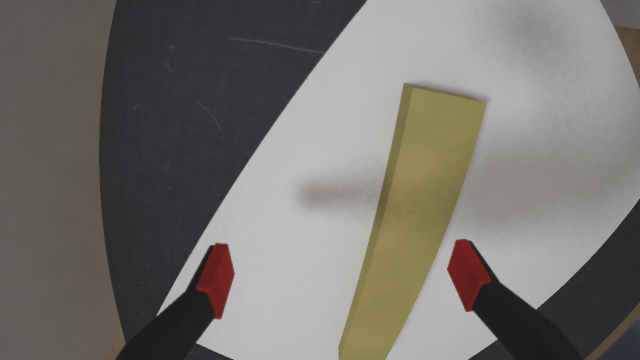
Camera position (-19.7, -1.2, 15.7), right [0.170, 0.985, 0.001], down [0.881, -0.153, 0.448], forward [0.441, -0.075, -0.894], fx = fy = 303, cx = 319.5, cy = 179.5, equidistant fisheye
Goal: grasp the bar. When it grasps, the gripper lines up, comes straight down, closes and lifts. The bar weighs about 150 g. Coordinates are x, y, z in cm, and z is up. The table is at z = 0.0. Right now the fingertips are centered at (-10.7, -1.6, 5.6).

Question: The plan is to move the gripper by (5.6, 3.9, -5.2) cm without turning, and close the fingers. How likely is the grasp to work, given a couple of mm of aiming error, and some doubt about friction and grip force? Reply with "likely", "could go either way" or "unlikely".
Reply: likely

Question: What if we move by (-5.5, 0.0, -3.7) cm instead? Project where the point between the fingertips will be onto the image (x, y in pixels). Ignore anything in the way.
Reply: (322, 116)

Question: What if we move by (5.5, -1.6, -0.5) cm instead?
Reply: (327, 326)

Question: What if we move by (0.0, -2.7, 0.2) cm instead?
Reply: (283, 270)

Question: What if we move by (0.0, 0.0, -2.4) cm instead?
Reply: (341, 229)

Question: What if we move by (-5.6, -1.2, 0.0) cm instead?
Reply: (290, 145)

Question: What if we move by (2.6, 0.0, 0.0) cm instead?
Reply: (350, 297)
